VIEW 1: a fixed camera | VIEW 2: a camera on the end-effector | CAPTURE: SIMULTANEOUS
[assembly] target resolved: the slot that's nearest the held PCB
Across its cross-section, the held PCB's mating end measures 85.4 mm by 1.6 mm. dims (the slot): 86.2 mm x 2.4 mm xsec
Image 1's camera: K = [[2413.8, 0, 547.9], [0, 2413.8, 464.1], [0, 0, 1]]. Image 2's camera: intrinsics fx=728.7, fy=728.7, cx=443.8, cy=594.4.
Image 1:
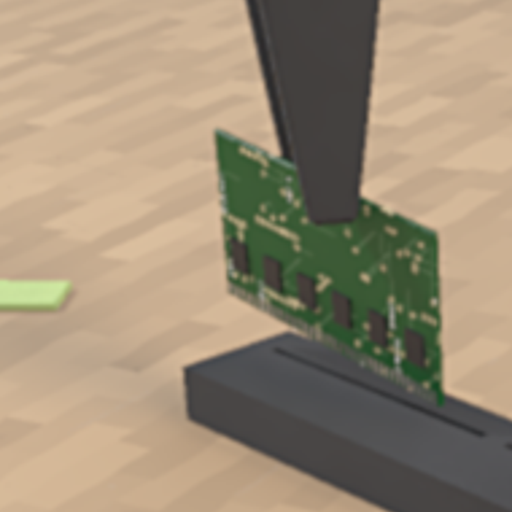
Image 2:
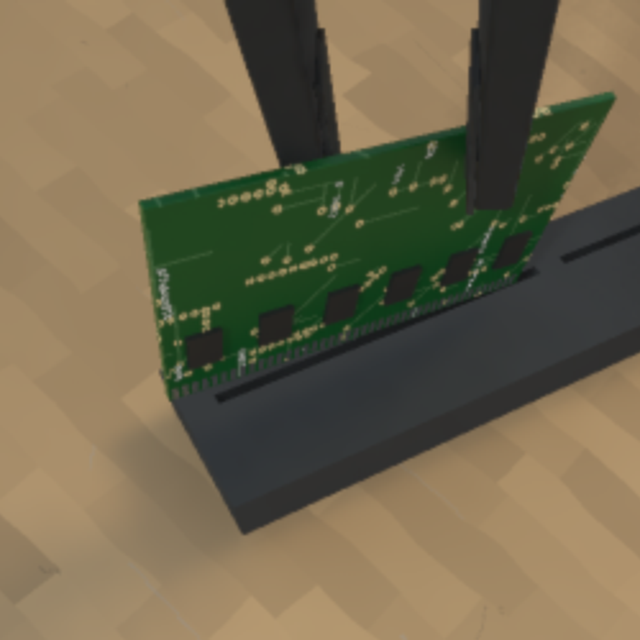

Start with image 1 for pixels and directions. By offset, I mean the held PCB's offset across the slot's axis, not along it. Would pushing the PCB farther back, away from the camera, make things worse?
Yes
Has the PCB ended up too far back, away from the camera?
Yes
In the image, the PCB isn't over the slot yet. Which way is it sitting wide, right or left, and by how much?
Left, 10 mm
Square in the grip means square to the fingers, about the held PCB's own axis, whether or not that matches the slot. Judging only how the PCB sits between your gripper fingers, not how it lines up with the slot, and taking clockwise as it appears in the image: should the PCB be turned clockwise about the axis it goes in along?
Yes
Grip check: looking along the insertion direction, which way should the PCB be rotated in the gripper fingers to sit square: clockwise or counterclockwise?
Clockwise
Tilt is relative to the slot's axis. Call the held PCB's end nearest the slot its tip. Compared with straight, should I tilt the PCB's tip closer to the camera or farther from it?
Closer to the camera.
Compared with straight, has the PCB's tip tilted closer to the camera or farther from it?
Farther from the camera.
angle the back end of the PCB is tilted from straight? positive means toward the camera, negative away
+8°
